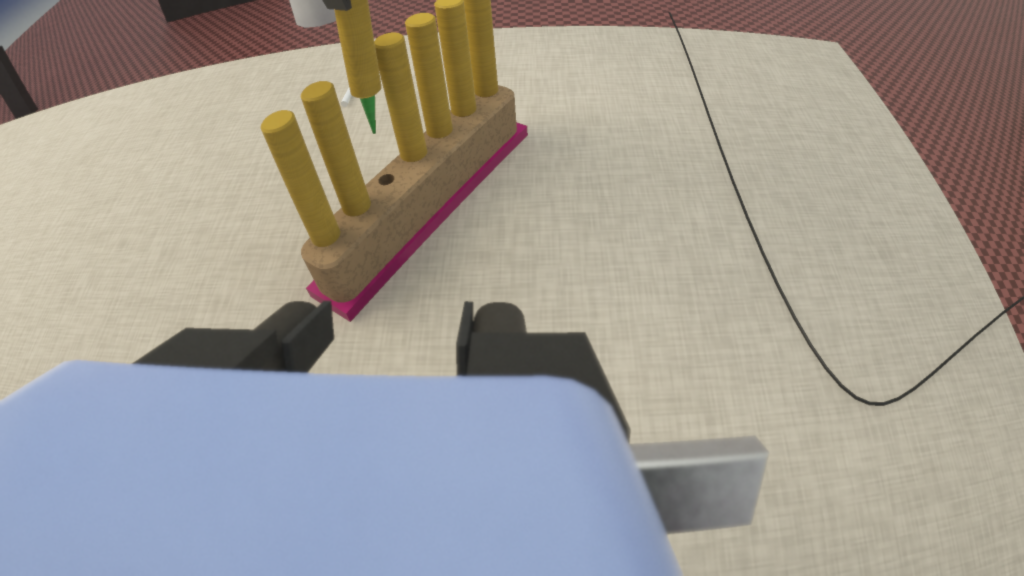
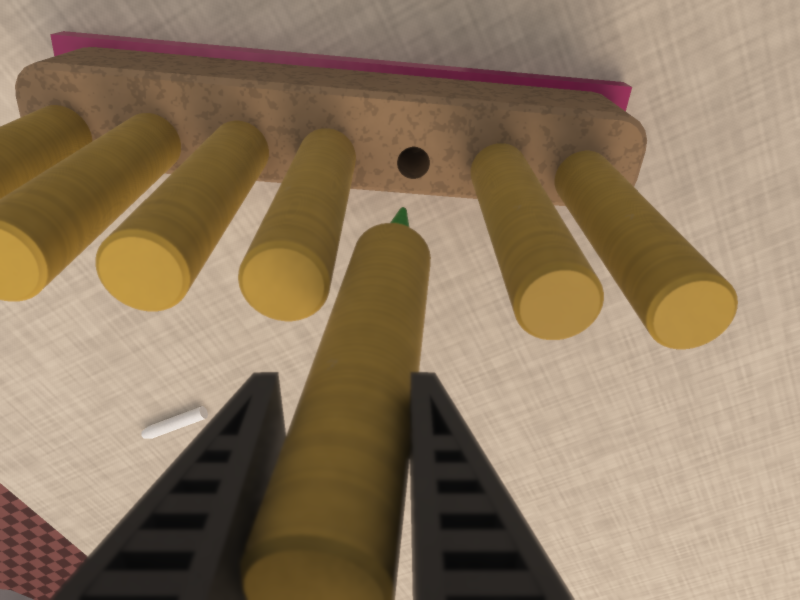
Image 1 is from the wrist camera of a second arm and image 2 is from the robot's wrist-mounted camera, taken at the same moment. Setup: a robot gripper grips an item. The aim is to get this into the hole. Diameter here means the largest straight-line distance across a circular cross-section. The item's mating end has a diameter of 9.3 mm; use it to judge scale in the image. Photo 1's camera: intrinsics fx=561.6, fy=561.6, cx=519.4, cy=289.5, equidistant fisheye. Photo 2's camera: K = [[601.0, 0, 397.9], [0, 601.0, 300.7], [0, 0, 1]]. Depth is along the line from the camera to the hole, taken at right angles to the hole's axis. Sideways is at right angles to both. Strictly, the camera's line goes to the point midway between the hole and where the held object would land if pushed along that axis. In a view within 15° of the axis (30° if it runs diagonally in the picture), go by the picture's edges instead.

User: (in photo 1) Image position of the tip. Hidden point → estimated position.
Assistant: (374, 133)
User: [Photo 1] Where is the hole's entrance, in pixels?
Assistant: (386, 179)
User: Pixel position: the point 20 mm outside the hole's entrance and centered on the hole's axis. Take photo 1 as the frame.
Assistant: (378, 153)
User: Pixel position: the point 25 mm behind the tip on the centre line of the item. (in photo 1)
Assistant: (366, 93)
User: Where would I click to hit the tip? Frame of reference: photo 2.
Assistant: (403, 210)
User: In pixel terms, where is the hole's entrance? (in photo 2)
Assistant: (413, 163)
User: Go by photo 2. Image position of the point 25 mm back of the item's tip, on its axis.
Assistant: (393, 254)
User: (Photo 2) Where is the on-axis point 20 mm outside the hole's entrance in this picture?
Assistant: (415, 186)
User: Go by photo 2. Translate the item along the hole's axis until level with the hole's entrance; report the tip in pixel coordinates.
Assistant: (402, 171)
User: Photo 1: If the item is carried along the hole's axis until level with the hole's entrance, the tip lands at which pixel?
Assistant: (386, 174)
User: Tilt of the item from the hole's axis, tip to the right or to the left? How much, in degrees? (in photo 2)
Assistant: 5° right
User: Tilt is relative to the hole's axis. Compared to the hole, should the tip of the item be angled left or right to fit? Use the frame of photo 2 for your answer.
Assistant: Left.
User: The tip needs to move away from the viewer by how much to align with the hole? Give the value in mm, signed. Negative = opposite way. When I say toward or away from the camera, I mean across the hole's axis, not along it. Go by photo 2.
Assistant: -2.4
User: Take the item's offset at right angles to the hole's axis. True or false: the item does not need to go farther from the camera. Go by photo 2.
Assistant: True
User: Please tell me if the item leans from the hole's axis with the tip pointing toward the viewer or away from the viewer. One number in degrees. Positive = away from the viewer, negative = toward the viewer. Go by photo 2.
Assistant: 0
